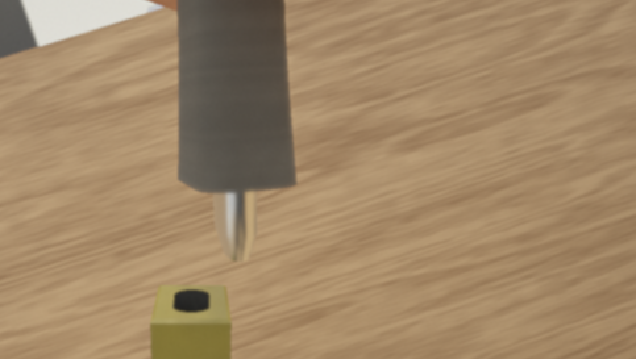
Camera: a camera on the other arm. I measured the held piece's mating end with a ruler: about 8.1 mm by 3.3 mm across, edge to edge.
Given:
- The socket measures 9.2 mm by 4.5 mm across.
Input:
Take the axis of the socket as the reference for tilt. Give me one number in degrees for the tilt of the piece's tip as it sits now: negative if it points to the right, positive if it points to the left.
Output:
-3°
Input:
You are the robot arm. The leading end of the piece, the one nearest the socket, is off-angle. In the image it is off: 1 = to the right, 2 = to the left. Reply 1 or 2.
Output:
1
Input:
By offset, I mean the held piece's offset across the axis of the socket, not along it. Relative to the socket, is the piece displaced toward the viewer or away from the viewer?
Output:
Toward the viewer
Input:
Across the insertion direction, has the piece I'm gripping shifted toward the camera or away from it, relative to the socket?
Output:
It has shifted toward the camera.
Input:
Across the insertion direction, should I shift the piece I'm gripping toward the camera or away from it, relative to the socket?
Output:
I should shift it away from the camera.
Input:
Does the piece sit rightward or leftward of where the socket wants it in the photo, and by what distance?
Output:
Rightward, 5.2 mm
